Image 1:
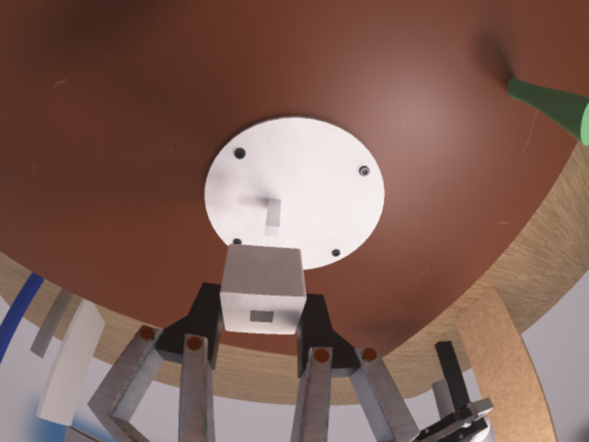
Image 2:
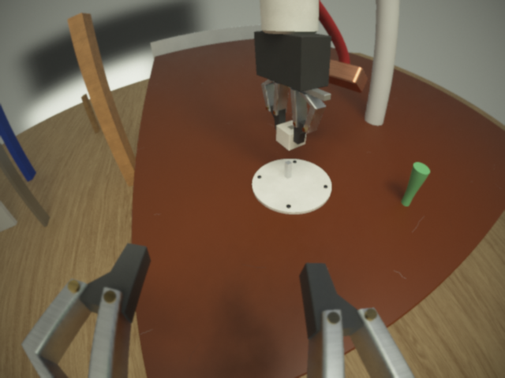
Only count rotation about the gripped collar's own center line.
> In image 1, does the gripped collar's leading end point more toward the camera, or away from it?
away
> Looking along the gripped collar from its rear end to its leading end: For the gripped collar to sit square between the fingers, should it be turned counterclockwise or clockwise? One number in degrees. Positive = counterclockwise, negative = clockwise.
0
